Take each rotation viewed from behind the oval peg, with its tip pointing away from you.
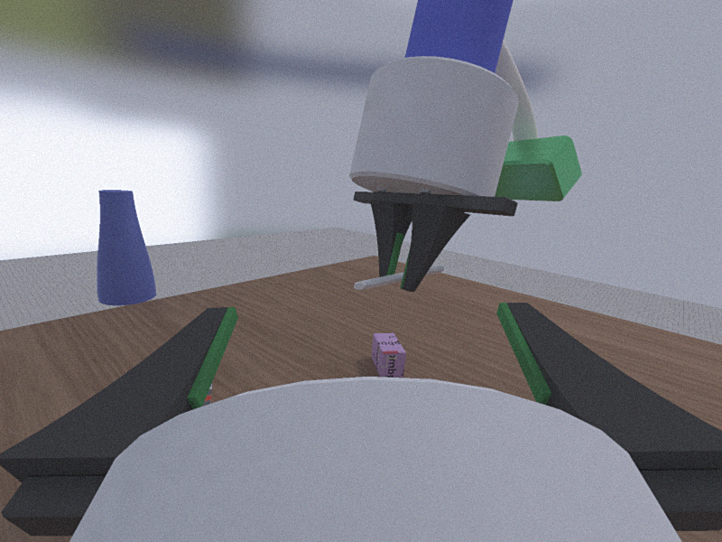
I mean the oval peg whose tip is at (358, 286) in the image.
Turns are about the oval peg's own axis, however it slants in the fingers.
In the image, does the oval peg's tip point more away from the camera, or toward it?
toward

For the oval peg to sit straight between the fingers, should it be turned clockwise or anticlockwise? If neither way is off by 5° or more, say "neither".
anticlockwise

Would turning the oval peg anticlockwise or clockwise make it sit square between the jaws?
anticlockwise
